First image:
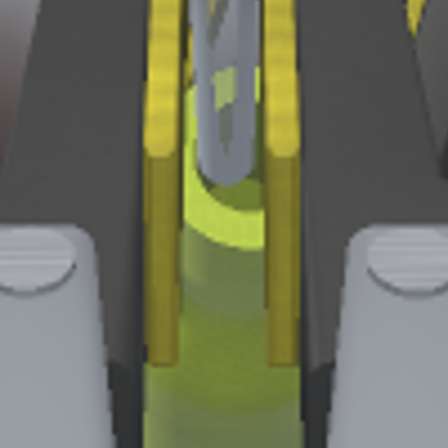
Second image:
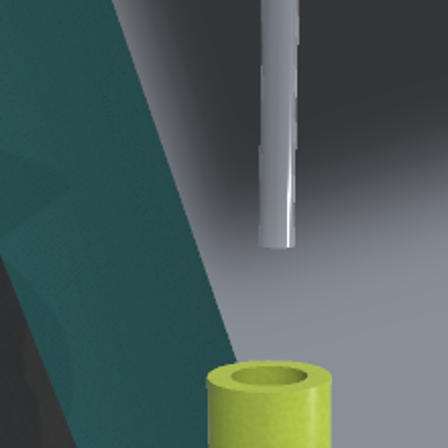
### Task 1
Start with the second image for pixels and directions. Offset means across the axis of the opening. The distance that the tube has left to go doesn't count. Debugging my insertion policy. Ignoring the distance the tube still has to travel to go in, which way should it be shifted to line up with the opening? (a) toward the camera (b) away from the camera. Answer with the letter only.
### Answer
a
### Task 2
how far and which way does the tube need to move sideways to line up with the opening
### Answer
1.1 mm left
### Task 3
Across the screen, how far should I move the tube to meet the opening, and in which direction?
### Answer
1.1 mm to the left
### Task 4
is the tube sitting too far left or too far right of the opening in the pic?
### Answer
too far right
